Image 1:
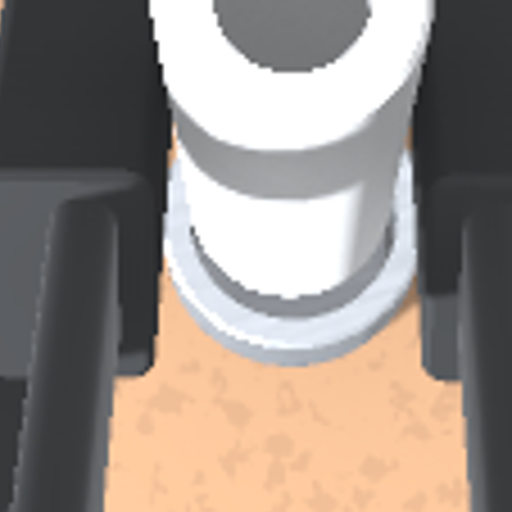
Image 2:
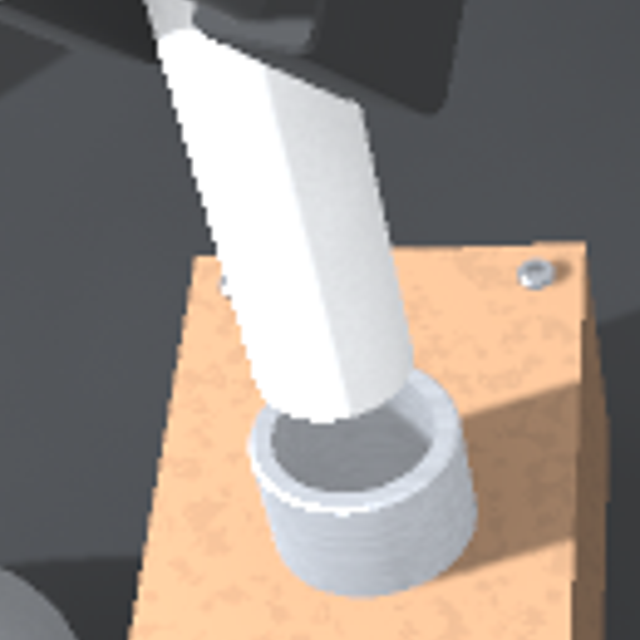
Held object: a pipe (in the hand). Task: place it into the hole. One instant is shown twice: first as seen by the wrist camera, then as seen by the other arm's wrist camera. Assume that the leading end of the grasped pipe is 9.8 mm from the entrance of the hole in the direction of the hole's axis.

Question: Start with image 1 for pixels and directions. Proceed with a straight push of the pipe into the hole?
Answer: Yes. It's lined up and straight, so guide it straight in.
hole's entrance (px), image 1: [293, 215]
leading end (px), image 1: [290, 195]
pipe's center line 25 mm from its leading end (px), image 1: [291, 140]
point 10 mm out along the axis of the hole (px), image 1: [294, 196]
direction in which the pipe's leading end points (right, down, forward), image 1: [0.00, 0.19, 0.98]
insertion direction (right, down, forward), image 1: [-0.01, 0.19, 0.98]
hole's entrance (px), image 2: [354, 431]
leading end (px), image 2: [334, 362]
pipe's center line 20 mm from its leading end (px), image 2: [295, 211]
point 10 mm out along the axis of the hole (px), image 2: [337, 362]
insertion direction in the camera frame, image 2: [0.01, 0.60, 0.80]
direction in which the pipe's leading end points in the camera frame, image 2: [0.02, 0.60, 0.80]
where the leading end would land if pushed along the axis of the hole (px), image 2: [351, 430]
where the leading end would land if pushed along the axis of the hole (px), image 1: [289, 214]
